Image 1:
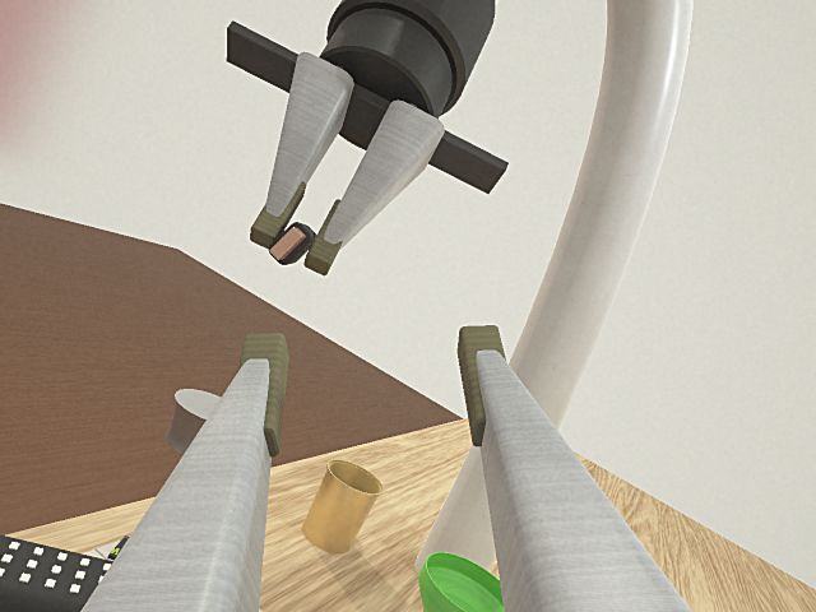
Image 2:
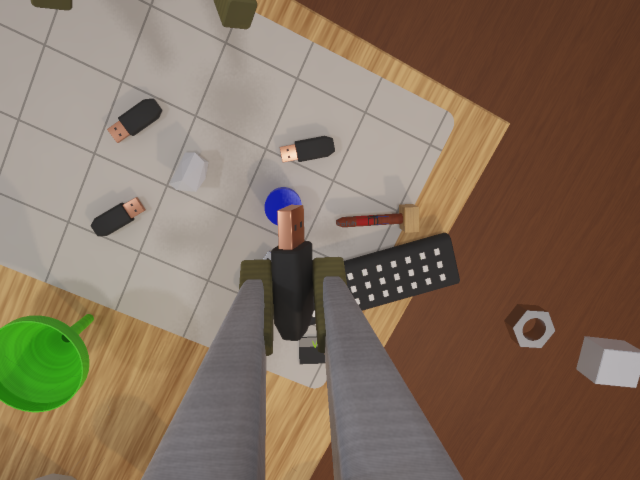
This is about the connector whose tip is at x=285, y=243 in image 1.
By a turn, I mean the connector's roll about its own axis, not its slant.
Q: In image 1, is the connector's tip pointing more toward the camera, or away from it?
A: toward
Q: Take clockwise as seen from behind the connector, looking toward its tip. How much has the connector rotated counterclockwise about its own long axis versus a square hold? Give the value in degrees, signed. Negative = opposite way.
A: 20
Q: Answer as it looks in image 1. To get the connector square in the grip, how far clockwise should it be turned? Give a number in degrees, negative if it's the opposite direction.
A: -20
